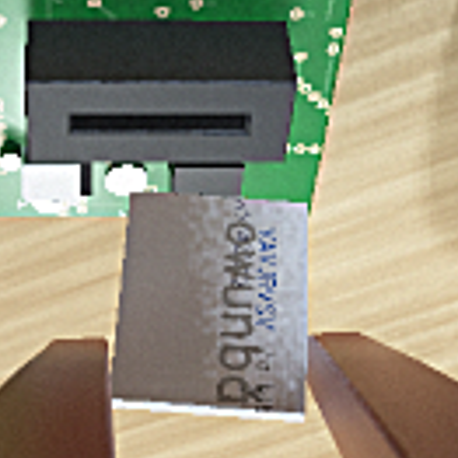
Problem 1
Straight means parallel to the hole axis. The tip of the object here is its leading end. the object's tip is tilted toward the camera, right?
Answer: yes
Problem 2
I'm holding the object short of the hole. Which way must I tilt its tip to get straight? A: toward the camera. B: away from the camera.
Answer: B
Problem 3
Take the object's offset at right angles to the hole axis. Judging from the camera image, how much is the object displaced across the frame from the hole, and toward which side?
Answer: 7.3 mm toward the right
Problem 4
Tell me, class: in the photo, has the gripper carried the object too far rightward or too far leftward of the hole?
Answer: It has carried it too far rightward.
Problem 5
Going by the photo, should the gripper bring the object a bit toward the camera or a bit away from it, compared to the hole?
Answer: A bit toward the camera, 1.1 mm.
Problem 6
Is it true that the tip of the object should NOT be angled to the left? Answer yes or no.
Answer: no
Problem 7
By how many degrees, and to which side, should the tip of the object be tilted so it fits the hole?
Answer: 7.3° to the left
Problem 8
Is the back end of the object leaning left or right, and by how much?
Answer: Left, 7.3°
